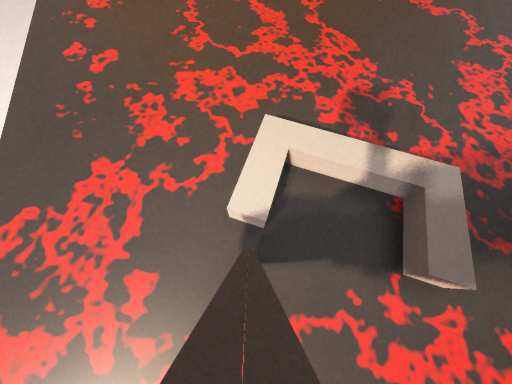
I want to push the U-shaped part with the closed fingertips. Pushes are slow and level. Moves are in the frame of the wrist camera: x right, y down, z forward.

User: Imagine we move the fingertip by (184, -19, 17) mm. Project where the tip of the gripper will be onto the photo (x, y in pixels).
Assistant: (485, 228)

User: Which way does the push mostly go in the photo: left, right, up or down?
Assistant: right

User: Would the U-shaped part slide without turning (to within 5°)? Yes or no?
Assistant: No

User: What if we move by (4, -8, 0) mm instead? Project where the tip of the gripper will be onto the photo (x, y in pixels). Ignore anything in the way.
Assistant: (254, 248)

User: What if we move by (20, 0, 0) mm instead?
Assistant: (277, 260)
